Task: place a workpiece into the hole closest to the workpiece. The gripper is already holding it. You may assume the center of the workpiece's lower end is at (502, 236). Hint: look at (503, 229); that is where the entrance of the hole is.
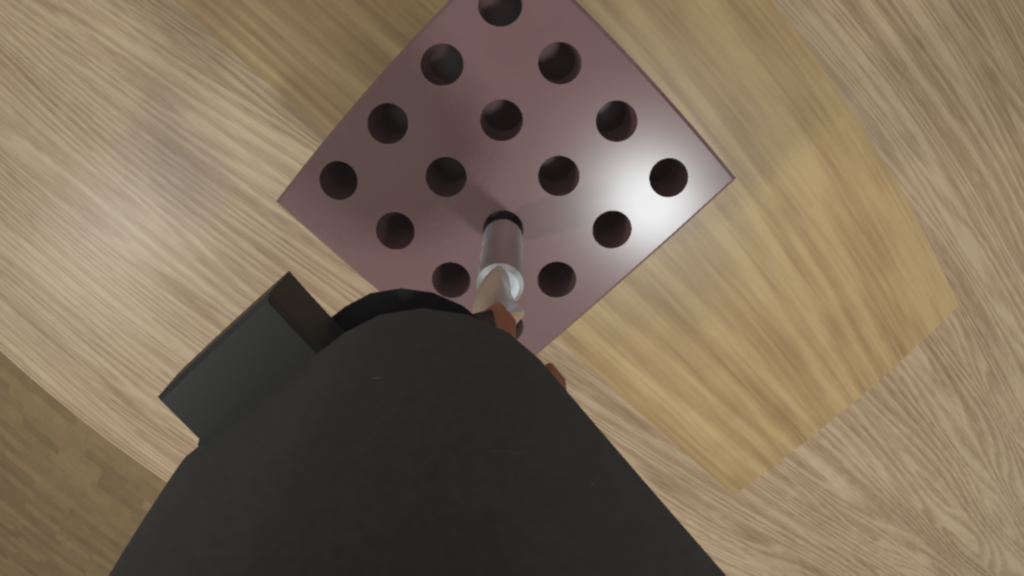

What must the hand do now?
It's lined up and straight, so slide it straight in.
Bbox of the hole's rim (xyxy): [482, 210, 523, 248]
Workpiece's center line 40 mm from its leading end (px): (499, 286)
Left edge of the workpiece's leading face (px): (487, 235)
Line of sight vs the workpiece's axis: 19 deg
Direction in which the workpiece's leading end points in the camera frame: [0.00, -0.42, 0.91]
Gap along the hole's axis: 7 mm
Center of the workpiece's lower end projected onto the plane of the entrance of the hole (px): (503, 229)
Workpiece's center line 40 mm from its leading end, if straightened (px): (499, 286)
